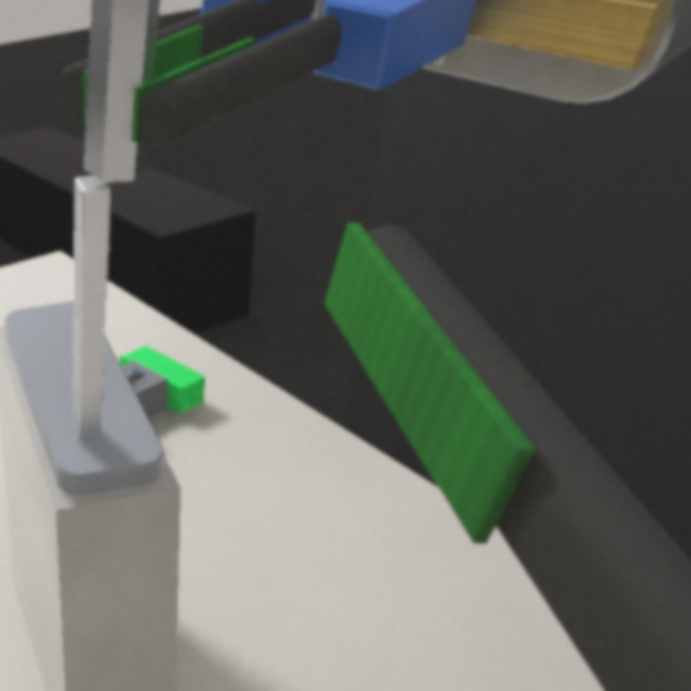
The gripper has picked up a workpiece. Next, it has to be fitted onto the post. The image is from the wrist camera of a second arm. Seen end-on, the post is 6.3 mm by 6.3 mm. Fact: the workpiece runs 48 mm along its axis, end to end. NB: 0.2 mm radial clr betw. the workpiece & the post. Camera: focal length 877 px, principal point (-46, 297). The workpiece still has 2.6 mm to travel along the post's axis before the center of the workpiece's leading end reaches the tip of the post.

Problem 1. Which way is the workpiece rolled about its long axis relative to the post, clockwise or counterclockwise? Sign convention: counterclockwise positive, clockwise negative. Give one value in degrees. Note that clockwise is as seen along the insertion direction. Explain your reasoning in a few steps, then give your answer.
Across its leading end, its midline runs from (92, 176) to (135, 162)
Matched to the post, that would run from (89, 172) to (139, 165)
So it's rolled about 19° counterclockwise
Answer: +19

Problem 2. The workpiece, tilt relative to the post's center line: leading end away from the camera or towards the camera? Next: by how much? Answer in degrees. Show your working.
If it were straight, the workpiece would be seen about 63° from end-on
It's seen about 62° from end-on
Its back end leans 63 - 62 = 1° towards the camera, so its leading end points away from the camera
Answer: 1° away

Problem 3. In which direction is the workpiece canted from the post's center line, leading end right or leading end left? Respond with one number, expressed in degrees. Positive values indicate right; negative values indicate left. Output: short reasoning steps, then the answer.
Leading end at (114, 169)
30 mm back along its center line: (123, 35)
If it were straight, that would be at (120, 34)
The difference has a component of 3.5 px right
At about 5.09 px/mm, that's 3.5 / 5.09 = 0.7 mm
Its back end leans asin(0.7 / 30) = 1° that way, so its leading end points left
Answer: -1

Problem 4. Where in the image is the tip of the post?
(92, 181)

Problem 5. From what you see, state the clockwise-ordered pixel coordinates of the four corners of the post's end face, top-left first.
(77, 177), (101, 174), (108, 185), (84, 189)

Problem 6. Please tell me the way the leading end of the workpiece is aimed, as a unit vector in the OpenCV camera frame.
[0.05, 0.80, 0.60]

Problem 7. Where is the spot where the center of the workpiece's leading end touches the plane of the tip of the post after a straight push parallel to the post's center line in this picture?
(114, 179)
